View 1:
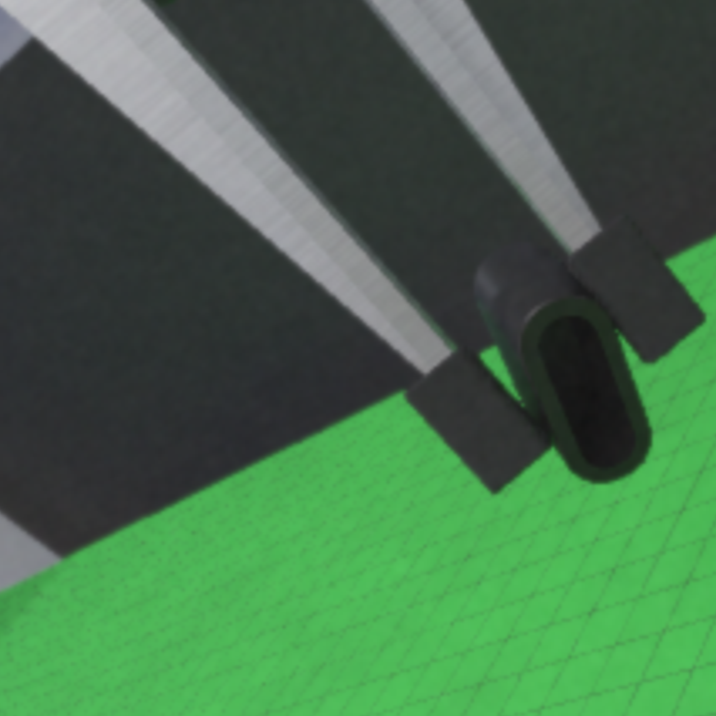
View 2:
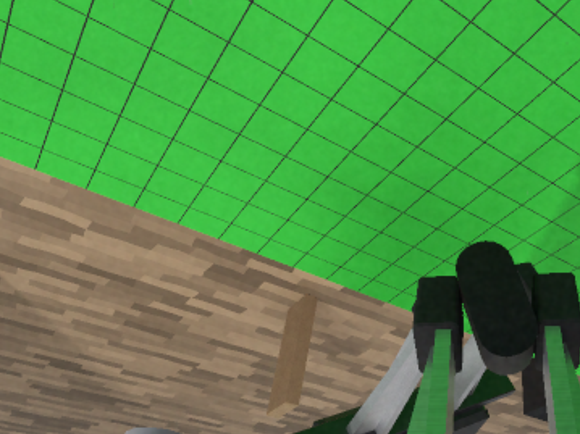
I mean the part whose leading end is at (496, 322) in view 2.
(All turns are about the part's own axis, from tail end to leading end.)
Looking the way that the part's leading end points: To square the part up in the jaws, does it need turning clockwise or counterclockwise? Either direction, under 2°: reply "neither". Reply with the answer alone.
clockwise

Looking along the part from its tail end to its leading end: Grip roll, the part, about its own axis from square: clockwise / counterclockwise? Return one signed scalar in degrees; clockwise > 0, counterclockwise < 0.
-18

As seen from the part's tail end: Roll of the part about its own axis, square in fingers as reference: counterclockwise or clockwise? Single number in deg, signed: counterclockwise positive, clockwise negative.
18

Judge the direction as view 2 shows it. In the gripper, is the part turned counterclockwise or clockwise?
counterclockwise
